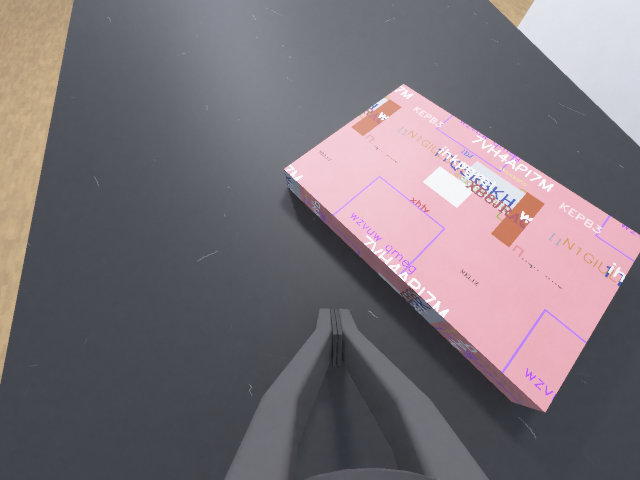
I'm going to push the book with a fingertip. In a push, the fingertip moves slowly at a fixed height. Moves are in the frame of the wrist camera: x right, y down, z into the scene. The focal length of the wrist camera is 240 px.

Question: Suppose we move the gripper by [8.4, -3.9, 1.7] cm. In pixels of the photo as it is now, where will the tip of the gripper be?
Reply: [449, 259]

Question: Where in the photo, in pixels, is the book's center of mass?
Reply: [446, 210]

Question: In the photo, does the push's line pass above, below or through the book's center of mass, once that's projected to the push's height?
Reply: Below it

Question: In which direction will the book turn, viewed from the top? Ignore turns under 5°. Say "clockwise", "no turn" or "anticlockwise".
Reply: anticlockwise
